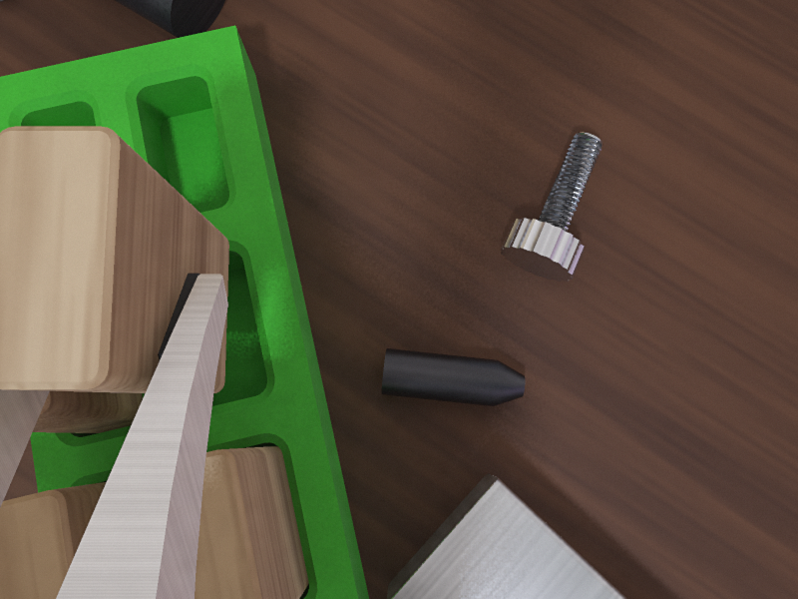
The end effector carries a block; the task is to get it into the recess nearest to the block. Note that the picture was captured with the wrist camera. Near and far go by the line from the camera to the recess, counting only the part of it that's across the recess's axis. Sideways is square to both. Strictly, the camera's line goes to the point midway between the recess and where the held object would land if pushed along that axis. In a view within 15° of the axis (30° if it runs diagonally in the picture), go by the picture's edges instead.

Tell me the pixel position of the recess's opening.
(215, 326)
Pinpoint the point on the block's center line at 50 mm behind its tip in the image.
(86, 270)
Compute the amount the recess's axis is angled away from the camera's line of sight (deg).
16°
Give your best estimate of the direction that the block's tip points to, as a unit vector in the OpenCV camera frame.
[0.00, 0.13, 0.99]
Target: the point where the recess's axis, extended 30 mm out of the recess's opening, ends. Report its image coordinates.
(175, 302)
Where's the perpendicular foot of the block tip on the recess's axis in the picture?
(194, 314)
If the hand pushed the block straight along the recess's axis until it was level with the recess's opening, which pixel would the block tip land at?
(210, 325)
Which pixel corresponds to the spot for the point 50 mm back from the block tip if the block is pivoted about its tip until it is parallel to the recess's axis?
(85, 252)
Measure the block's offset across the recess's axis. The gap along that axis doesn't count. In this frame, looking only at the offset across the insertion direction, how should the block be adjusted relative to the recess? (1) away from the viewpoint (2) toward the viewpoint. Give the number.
2
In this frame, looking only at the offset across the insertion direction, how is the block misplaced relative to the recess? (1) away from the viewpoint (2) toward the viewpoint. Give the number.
1
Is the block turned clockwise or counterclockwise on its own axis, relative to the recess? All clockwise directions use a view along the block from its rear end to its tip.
Clockwise
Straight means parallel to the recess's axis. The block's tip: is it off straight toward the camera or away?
Away, by 2°.
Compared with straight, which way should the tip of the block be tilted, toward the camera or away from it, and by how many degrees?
Toward the camera, 2°
